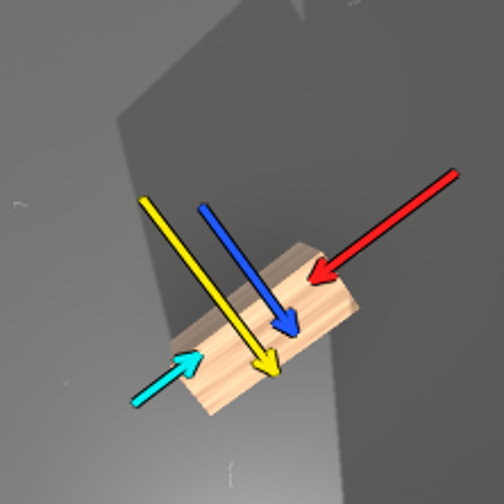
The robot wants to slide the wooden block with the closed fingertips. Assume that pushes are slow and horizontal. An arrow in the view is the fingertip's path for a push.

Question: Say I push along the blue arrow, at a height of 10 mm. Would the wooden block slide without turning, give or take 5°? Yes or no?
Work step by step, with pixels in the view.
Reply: The push goes from [202, 208] to [293, 332].
In the view, it goes mostly down.
The center of mass is at [256, 326]. Projected to the push's height, it's at [253, 322].
The push's line passes right of the center of mass.
Pushing down, right of the center of mass, turns it clockwise.
Answer: No
